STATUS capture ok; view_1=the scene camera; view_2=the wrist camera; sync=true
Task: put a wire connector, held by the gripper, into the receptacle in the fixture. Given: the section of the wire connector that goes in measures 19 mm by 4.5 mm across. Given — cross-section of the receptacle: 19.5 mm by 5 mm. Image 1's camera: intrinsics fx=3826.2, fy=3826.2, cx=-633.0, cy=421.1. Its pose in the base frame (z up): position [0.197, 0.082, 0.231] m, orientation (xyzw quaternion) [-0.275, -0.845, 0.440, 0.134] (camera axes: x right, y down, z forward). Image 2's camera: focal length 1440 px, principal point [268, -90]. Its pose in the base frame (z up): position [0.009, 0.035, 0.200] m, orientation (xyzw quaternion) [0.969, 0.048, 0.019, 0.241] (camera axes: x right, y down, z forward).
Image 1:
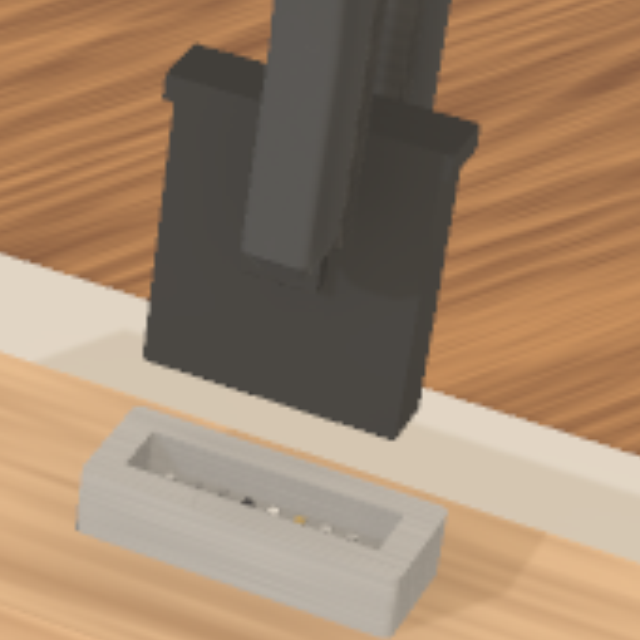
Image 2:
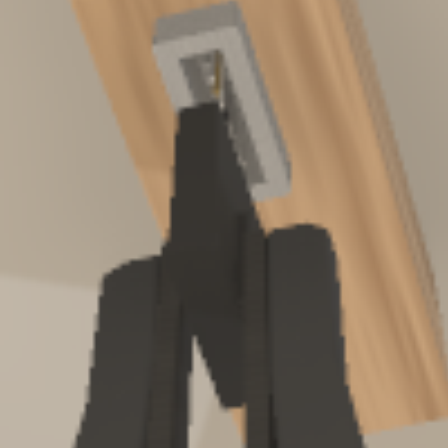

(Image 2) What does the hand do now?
It's lined up and straight, so slide it straight in.
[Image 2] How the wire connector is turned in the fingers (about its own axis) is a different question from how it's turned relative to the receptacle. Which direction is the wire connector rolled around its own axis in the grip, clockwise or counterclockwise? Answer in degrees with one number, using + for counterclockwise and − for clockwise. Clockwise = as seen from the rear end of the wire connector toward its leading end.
0
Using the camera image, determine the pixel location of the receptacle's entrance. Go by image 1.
[263, 489]
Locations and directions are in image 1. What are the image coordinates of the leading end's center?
[278, 387]
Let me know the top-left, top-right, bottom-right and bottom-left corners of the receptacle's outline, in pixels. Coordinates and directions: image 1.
[153, 431], [404, 515], [378, 550], [125, 464]
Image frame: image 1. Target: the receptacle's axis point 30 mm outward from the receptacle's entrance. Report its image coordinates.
[316, 134]
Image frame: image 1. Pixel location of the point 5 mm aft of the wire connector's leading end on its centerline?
[287, 328]
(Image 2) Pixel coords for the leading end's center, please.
[222, 171]
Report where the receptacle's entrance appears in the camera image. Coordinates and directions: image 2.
[223, 122]
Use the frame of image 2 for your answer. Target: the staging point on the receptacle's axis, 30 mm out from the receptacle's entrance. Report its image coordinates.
[219, 309]
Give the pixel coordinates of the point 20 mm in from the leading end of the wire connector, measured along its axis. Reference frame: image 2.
[219, 301]
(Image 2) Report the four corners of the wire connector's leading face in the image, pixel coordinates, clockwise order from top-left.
[177, 107], [218, 98], [265, 232], [226, 241]
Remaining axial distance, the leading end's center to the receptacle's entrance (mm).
9.0 mm
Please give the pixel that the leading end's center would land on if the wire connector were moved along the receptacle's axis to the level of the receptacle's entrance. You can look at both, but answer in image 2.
[223, 122]
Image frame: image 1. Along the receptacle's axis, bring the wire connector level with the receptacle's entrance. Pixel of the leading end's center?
[263, 489]
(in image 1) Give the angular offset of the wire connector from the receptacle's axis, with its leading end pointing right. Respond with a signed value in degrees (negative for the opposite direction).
0
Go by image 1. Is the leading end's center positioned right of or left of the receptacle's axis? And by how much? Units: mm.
0.0 mm
